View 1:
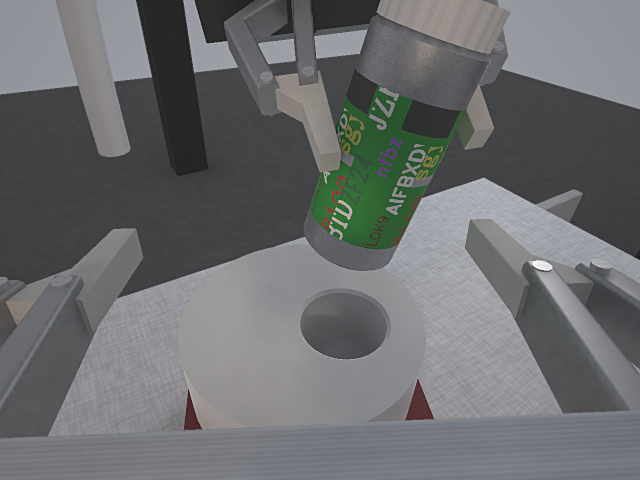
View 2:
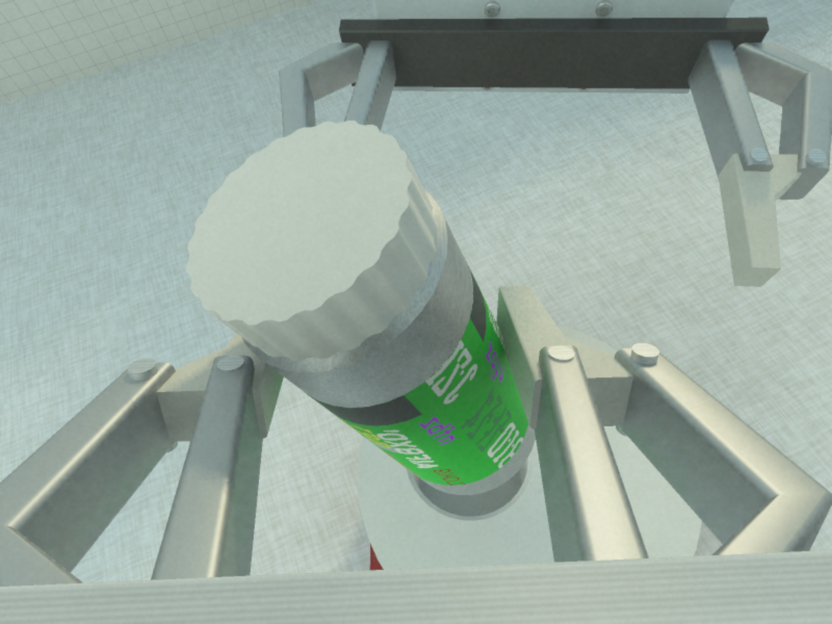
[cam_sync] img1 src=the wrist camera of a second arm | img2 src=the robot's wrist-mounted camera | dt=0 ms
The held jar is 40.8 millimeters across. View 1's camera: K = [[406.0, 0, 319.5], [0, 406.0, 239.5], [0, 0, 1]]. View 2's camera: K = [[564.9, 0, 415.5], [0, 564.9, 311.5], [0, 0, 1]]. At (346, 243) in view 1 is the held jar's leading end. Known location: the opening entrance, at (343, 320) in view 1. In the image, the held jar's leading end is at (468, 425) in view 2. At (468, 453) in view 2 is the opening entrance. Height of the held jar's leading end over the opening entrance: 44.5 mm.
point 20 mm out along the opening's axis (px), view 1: (346, 291)
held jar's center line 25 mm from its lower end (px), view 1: (366, 194)
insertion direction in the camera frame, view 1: [-0.03, 0.80, 0.60]
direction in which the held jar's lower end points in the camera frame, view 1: [-0.28, 0.79, 0.55]
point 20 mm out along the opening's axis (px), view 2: (467, 435)
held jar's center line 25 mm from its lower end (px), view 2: (442, 393)
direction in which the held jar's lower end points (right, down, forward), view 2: [0.35, 0.49, 0.80]
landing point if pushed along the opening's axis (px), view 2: (470, 468)
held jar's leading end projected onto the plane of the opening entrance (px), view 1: (340, 313)

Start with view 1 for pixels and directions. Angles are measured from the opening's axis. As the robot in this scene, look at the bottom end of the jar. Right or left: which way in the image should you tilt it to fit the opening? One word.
right

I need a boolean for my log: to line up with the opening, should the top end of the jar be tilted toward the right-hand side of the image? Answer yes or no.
no

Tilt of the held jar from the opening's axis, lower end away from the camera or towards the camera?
towards

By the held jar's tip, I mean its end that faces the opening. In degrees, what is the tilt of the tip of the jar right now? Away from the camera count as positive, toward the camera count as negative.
-4°

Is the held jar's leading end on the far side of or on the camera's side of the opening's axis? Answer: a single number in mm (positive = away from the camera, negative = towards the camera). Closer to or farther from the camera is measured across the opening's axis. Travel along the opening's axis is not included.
5.0

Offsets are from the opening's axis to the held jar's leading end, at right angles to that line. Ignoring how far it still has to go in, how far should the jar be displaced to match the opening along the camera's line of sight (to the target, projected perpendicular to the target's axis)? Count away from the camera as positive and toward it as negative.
-5.0 mm
